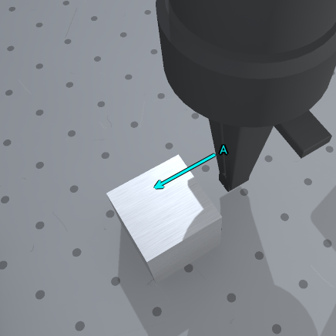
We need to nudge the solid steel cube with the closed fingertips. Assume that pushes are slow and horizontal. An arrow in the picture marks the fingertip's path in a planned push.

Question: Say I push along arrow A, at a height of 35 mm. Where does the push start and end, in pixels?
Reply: From [214, 155] to [155, 187]

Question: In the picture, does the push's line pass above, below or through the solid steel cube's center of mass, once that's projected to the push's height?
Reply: Above it

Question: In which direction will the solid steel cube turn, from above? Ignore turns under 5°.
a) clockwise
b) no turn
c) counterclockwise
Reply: c
